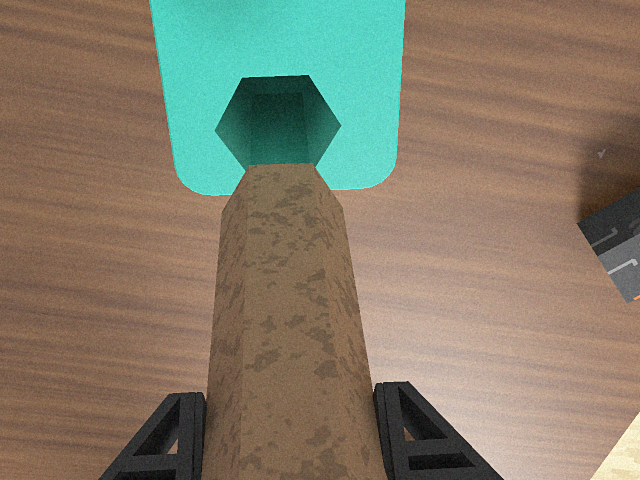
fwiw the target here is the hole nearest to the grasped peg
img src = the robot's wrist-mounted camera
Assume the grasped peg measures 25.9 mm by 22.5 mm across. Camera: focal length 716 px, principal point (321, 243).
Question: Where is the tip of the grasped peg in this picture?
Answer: (282, 209)
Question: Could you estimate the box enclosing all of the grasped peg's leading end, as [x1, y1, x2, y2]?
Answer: [225, 163, 339, 252]
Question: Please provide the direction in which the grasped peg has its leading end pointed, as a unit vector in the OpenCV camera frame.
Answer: [-0.07, -0.59, 0.81]
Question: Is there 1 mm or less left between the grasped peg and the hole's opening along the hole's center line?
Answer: No
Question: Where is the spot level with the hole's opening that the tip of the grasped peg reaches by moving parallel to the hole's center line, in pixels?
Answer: (280, 153)
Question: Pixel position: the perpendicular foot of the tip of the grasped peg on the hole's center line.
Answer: (280, 182)
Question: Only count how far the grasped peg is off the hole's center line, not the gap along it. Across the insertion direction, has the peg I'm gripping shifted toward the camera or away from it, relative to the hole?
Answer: It has shifted away from the camera.
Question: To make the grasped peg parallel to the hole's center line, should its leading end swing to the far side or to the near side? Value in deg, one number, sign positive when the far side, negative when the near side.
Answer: 0
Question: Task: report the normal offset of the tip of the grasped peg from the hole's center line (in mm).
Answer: 7
